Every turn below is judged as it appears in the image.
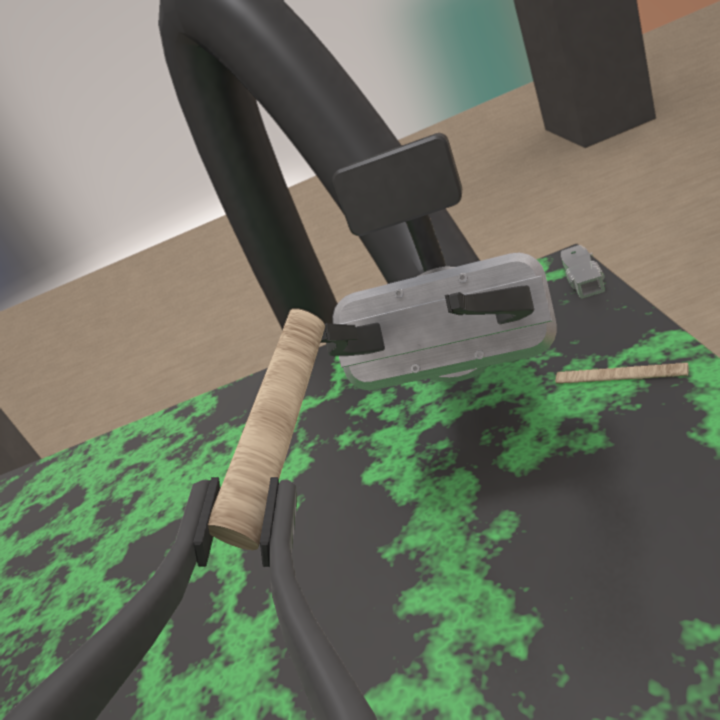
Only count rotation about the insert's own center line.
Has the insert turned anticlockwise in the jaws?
No
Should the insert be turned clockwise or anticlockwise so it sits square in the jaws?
Anticlockwise
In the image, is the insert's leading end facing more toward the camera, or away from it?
Away
